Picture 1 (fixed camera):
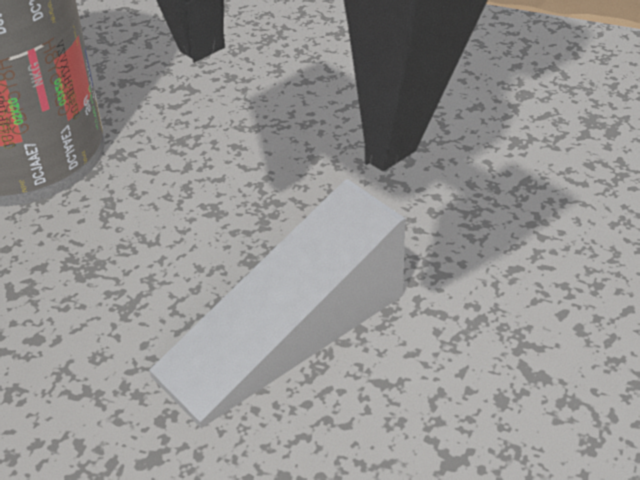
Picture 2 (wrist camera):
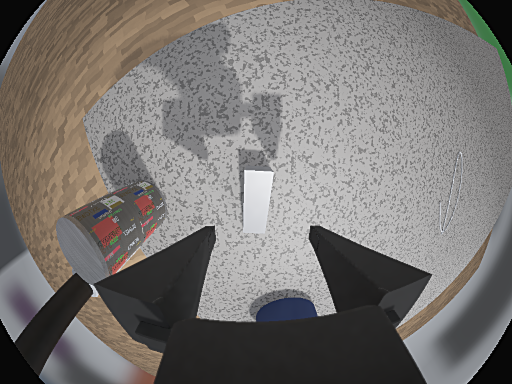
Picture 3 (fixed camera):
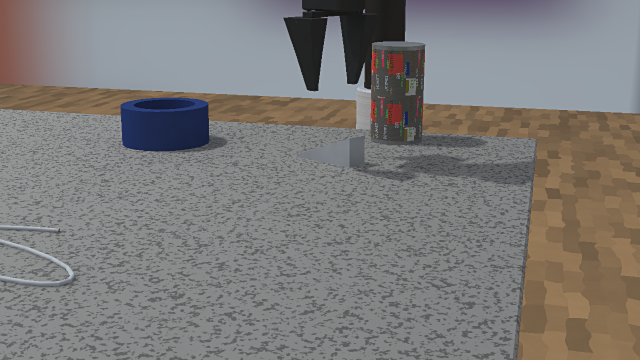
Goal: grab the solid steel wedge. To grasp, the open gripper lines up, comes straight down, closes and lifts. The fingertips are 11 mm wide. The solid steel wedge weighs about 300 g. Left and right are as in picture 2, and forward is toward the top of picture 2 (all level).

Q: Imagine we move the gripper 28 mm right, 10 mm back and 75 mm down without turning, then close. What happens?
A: A finger hits the solid steel wedge on the way in.

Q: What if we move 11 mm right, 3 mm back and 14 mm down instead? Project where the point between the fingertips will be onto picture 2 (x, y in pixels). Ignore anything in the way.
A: (276, 227)

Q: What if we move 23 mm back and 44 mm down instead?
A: (260, 232)
